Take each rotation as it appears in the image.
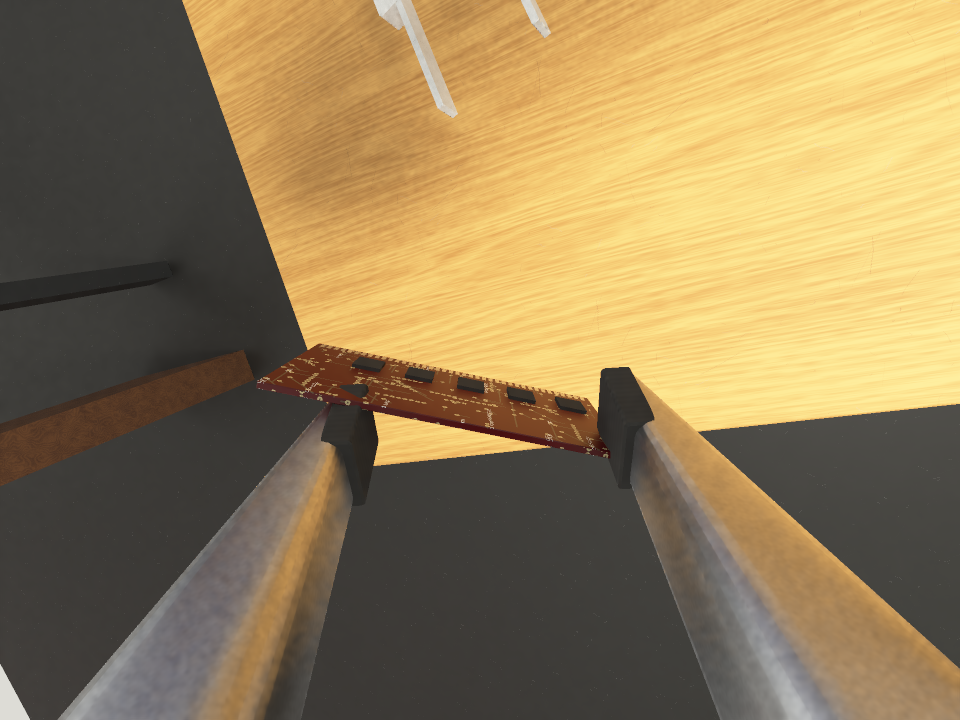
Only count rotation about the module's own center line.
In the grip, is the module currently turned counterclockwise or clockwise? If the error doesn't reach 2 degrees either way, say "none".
Clockwise
